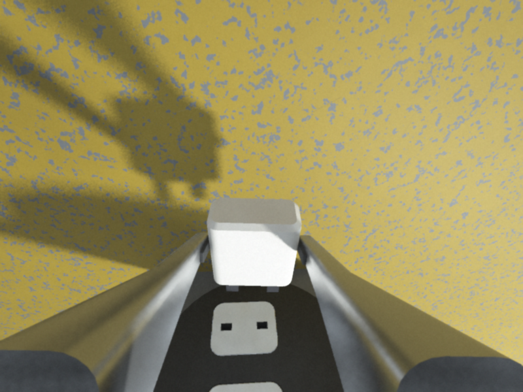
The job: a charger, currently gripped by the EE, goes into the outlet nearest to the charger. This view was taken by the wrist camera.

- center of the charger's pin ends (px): (252, 288)
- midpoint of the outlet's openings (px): (244, 326)
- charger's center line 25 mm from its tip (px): (253, 260)
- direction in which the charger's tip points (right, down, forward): [-0.04, 0.78, 0.63]
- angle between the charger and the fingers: 63°
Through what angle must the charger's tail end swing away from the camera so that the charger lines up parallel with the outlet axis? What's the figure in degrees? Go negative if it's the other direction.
0
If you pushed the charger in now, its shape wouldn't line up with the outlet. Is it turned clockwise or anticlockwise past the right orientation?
It's turned clockwise past it.
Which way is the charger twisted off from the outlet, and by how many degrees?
Clockwise, 3°
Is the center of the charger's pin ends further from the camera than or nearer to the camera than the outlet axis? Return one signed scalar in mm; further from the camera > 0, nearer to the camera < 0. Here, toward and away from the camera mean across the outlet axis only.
5
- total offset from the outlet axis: 7 mm
